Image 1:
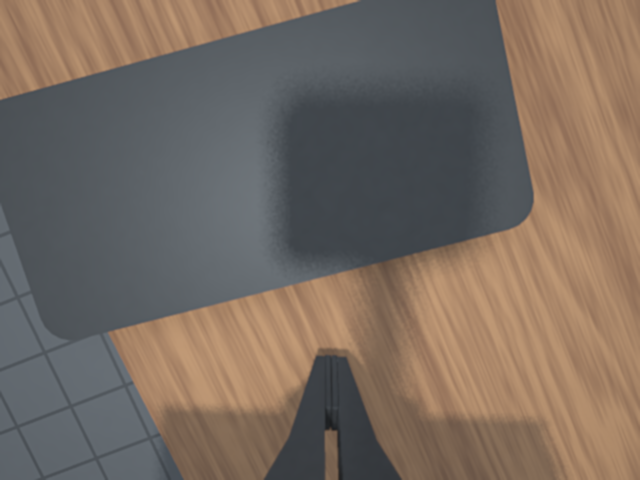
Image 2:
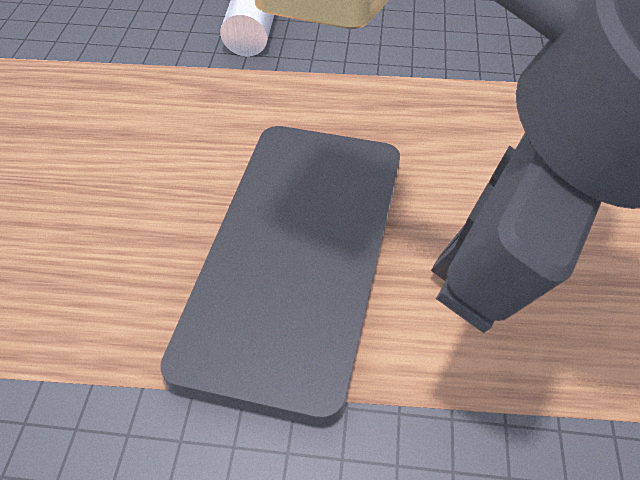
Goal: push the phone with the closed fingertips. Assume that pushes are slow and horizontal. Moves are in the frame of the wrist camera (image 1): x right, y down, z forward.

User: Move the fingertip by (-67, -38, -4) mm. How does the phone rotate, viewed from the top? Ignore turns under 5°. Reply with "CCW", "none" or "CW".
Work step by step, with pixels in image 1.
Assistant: The push goes from (330, 365) to (127, 253).
In image 1, it goes mostly left.
The center of mass is at (260, 167).
The push's line passes below the center of mass.
Pushing left, below the center of mass, turns it clockwise.
Answer: CW
